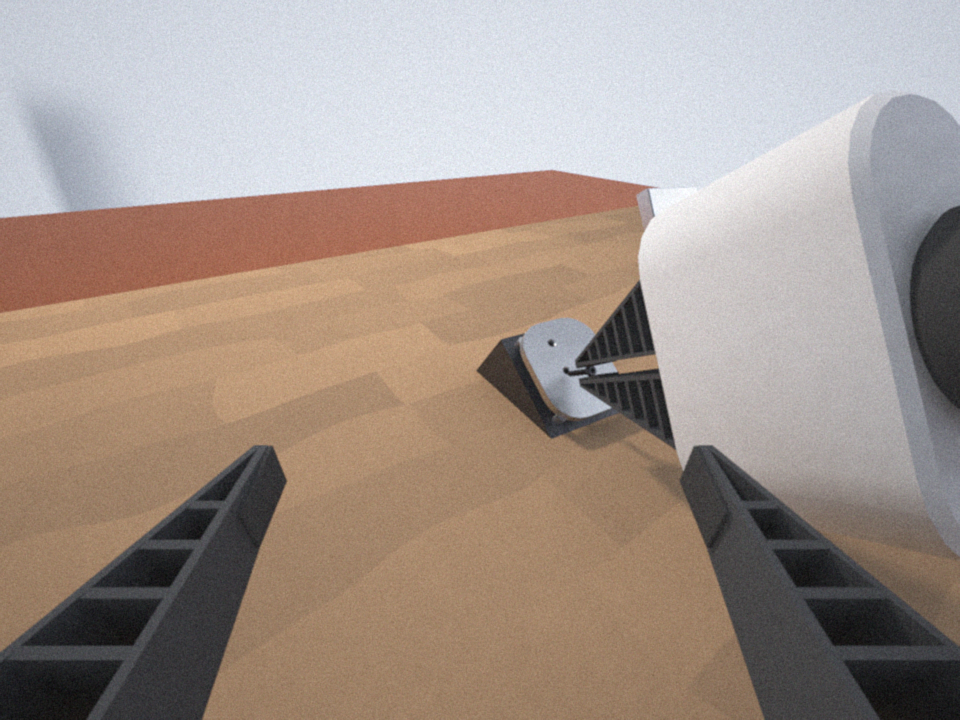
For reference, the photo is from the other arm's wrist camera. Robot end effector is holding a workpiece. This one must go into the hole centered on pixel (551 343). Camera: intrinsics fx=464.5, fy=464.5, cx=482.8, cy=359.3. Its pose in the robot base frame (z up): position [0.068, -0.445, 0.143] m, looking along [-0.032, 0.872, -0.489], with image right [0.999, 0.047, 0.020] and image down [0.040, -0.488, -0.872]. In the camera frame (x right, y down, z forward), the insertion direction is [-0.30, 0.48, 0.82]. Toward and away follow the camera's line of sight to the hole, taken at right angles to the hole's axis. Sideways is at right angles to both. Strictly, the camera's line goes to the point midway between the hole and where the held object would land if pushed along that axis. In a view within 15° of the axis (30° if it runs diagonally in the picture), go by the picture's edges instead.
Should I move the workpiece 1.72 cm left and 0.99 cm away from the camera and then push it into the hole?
No. Swing the workpiece's rear end 18.4° left and 13.5° away from the camera, pivoting on its leading end. Then make that move, and guide it straight in.
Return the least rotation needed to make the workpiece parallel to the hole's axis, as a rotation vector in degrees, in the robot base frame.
[-21, -9, 2]
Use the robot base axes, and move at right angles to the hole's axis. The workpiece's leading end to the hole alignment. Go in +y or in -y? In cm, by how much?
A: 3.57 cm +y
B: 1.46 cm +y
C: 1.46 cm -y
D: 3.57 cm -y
B
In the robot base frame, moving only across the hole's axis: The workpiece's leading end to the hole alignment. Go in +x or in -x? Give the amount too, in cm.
-x, 0.75 cm
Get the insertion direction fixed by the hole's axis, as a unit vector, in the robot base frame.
[-0.31, 0.47, -0.83]
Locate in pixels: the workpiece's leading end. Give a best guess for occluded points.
[570, 373]
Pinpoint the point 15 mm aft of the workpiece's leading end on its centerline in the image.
[587, 371]
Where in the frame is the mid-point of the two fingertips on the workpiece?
[587, 371]
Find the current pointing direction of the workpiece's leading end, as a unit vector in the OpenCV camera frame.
[-0.37, 0.10, 0.92]
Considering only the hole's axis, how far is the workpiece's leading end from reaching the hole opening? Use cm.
0.32 cm
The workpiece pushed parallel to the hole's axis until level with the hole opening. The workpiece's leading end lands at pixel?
[567, 376]
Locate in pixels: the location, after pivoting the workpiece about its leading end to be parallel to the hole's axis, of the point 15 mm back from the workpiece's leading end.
[584, 359]
